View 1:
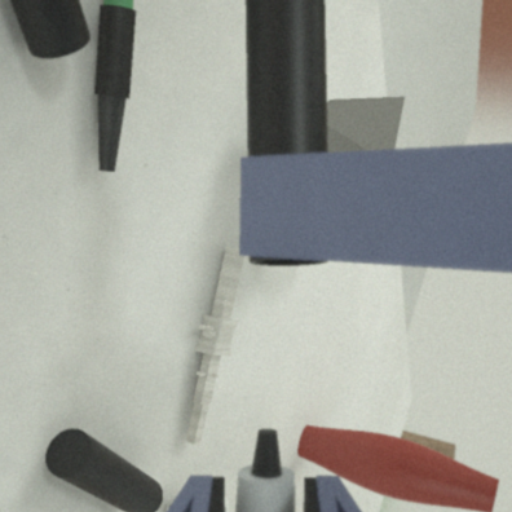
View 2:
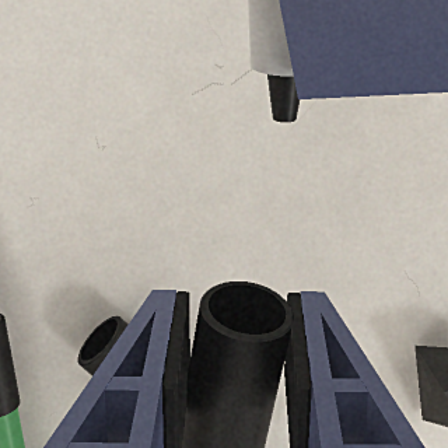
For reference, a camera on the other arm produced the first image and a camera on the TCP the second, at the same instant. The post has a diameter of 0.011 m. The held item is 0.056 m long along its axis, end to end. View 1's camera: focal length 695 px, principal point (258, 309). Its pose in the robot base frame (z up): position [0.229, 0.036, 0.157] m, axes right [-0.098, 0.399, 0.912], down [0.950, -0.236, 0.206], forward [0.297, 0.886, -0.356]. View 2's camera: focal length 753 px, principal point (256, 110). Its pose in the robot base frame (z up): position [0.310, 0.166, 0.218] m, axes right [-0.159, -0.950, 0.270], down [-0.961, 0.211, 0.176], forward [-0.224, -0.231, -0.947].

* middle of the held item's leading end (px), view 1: (289, 262)
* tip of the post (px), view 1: (267, 431)
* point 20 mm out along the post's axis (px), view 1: (271, 315)
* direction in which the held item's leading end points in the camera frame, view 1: [0.01, 1.00, -0.04]
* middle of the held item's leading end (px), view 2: (247, 308)
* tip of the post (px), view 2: (284, 118)
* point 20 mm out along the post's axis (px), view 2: (279, 246)
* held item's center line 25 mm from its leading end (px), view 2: (221, 436)
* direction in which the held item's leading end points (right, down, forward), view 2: [0.17, -0.91, -0.37]
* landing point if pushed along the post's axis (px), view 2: (251, 124)
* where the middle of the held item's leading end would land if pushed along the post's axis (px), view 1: (284, 424)
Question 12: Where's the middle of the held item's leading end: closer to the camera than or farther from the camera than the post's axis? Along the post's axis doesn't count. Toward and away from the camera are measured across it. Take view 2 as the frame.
closer
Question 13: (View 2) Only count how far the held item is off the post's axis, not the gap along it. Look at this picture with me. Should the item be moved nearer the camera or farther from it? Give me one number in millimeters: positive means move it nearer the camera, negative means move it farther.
-2.6 mm
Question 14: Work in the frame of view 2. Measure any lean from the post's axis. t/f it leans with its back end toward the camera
false
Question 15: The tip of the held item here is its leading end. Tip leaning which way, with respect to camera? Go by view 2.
Toward the camera.
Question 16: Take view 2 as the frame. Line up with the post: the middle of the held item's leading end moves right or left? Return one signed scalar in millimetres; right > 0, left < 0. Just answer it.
4.6
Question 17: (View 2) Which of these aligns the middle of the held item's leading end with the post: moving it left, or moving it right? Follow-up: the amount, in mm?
right, 4.6 mm
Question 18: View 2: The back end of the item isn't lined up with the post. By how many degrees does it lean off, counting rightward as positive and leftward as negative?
-9°
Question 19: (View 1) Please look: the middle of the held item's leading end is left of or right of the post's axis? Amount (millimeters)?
right, 2.9 mm
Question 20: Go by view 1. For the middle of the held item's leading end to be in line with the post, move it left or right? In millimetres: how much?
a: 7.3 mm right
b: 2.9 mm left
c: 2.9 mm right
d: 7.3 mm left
b
